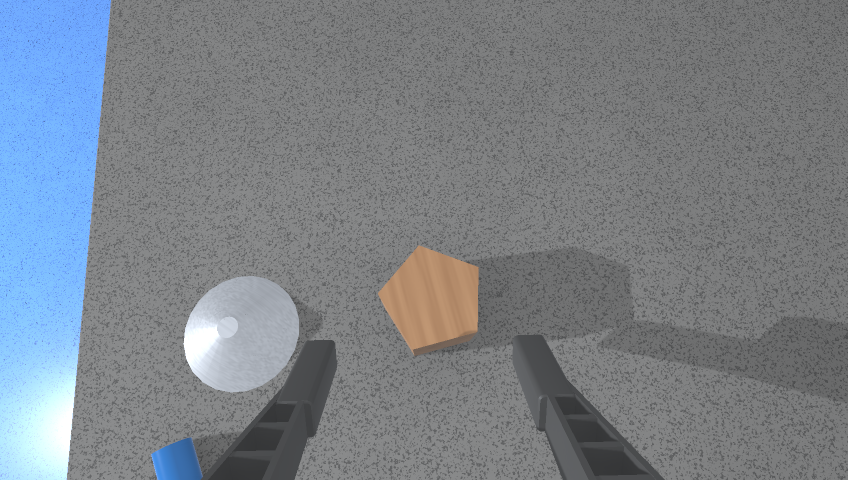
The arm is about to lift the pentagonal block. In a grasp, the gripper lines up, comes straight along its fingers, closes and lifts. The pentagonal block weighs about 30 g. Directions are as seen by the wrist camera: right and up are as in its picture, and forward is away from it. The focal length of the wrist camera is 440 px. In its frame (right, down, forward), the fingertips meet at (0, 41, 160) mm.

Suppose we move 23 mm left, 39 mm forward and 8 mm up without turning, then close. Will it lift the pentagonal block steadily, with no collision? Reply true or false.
false

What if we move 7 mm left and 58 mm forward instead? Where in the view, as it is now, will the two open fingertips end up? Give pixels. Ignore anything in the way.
(344, 323) and (473, 320)

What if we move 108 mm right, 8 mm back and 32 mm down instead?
(642, 451) and (827, 447)

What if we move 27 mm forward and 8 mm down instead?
(349, 355) and (499, 351)

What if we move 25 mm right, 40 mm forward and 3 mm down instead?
(408, 338) and (548, 335)
